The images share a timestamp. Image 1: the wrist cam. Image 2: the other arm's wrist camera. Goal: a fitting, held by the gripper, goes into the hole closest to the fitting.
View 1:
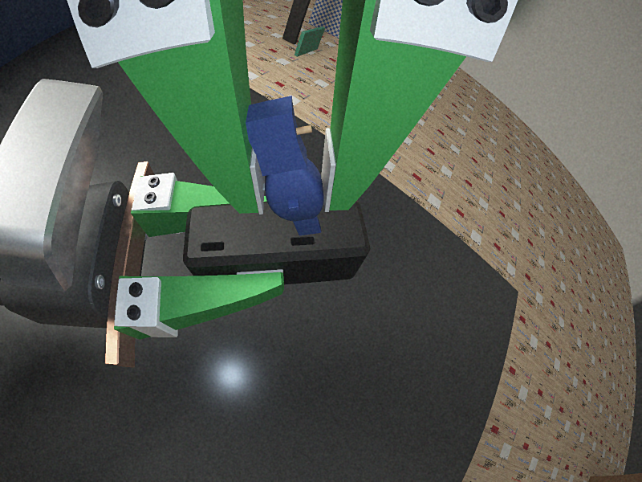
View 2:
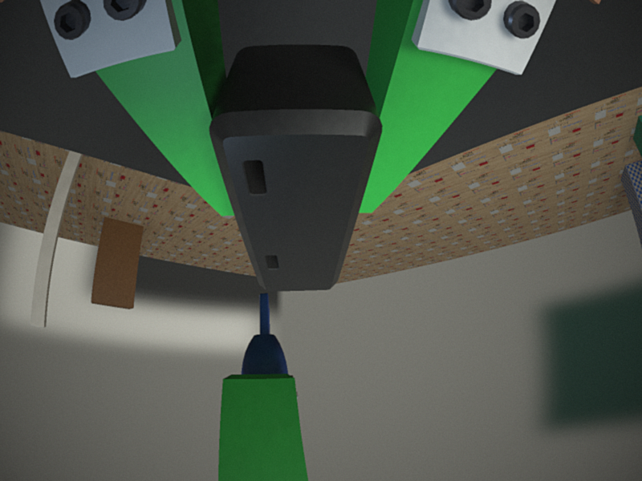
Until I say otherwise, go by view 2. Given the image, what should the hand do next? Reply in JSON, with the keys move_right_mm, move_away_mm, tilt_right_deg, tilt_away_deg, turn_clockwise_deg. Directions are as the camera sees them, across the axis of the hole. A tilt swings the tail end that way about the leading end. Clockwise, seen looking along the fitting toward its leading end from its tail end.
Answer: {"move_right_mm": 1.6, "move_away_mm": -1.6, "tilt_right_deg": -1, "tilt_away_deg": 15, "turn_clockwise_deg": -3}
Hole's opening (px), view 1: [302, 240]
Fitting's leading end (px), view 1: [310, 231]
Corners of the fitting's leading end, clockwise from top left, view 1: [298, 230], [321, 227], [321, 232], [299, 236]
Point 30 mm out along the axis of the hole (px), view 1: [311, 183]
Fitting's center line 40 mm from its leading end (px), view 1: [272, 128]
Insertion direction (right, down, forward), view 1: [-0.12, 0.46, 0.88]
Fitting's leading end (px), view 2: [264, 300]
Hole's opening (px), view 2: [272, 262]
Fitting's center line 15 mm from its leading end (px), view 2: [265, 361]
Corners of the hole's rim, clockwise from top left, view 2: [264, 255], [276, 255], [279, 269], [268, 269]
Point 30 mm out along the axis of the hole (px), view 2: [273, 392]
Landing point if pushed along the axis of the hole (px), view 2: [265, 265]
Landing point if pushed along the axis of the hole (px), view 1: [307, 245]
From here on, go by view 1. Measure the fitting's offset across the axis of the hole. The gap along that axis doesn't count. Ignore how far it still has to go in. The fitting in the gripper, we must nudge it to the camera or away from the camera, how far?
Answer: Away from the camera, 1.4 mm.
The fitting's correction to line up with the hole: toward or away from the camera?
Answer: Away
